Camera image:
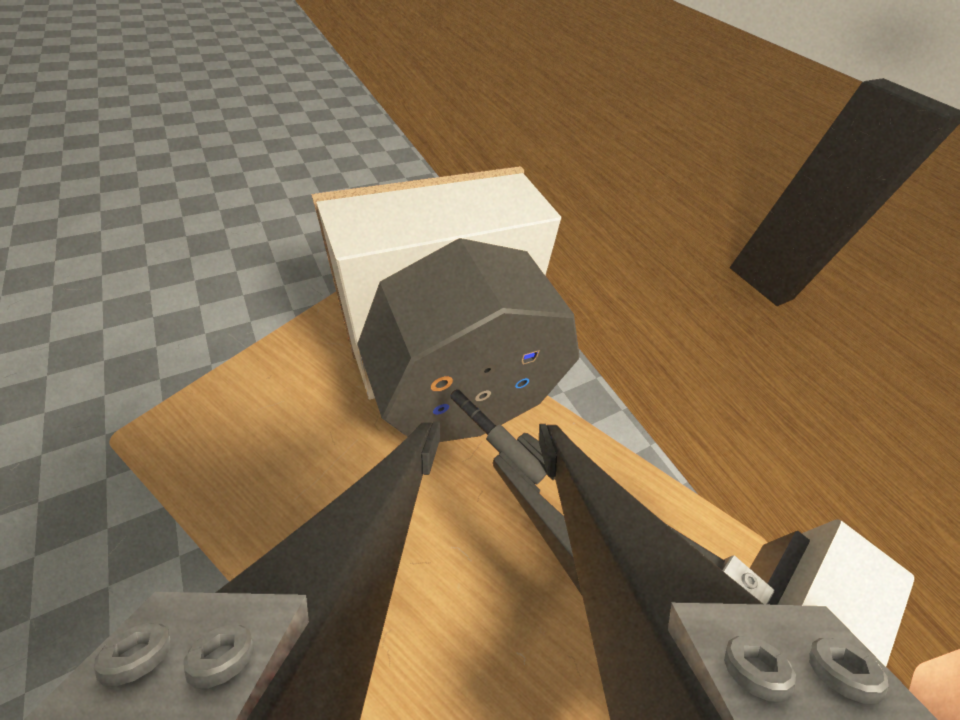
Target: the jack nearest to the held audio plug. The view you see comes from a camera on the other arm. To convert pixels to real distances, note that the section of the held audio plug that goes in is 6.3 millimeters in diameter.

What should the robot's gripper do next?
Tilt the held audio plug's back end 19° to the left and 5° toward the viewer, pivoting on its leading end. Shift the held audio plug 3.8 mm to the left and 0.5 mm away from the viewer. Then guide it straight in.
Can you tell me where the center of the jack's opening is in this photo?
[441, 383]
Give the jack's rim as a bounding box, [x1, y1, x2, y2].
[435, 379, 448, 388]
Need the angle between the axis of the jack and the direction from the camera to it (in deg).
58°
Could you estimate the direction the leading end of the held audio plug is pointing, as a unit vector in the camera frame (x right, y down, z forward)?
[-0.68, -0.62, 0.39]
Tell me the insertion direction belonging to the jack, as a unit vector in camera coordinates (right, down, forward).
[-0.40, -0.76, 0.52]
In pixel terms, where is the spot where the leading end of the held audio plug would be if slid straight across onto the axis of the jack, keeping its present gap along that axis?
[447, 396]
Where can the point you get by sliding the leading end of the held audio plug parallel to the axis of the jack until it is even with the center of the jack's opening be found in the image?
[448, 380]
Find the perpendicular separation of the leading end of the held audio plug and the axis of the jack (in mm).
3.8 mm
